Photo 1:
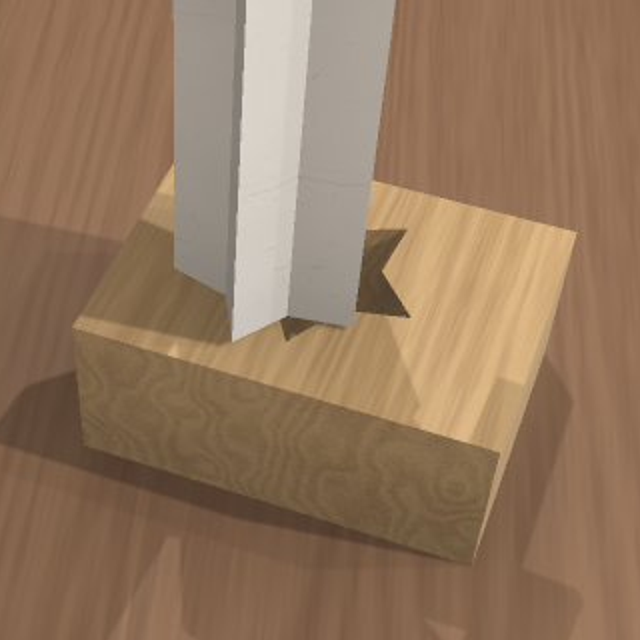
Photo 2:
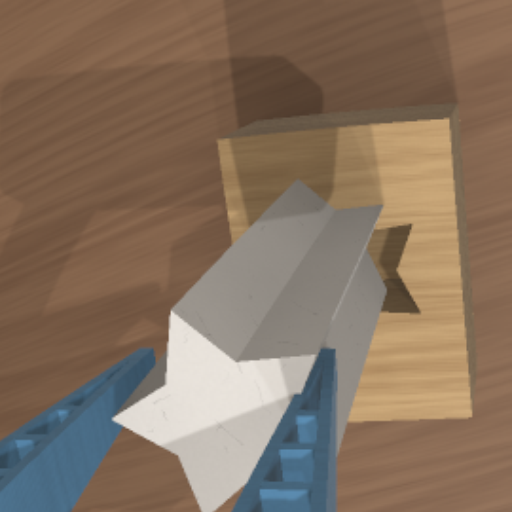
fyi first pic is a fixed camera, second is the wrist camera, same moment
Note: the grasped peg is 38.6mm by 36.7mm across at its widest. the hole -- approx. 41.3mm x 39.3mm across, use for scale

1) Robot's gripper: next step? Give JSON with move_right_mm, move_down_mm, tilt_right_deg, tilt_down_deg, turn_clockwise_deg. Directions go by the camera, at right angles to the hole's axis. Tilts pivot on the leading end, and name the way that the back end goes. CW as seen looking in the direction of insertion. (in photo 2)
{"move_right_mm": 7.2, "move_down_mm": 7.3, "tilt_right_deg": -2, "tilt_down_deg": 0, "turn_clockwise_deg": -4}
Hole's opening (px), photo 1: [322, 268]
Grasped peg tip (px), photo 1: [274, 277]
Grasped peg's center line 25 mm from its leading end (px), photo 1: [281, 176]
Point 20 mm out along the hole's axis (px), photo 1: [328, 191]
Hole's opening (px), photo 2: [353, 273]
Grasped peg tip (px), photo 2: [325, 248]
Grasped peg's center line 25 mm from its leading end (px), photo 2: [307, 277]
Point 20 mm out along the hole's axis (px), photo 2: [339, 298]
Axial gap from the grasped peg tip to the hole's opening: 0.8 mm
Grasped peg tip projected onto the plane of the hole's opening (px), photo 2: [325, 247]
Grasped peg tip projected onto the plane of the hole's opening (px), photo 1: [274, 280]
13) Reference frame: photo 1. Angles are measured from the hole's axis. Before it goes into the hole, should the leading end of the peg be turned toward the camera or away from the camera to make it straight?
away
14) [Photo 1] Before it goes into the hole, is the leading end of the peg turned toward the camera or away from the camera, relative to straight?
toward
